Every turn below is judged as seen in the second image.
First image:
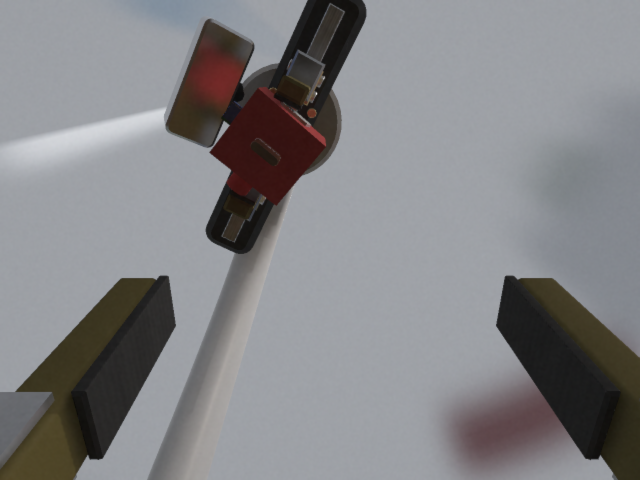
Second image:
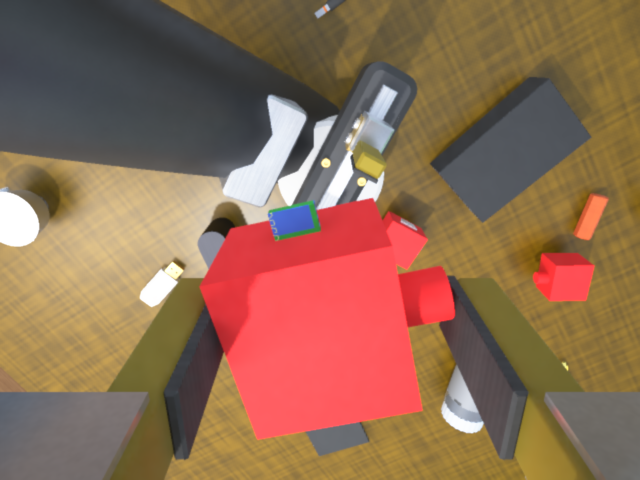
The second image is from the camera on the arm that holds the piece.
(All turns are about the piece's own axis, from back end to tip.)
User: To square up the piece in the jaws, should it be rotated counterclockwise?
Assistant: No
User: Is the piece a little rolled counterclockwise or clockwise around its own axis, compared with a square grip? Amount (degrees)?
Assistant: 13 degrees counterclockwise
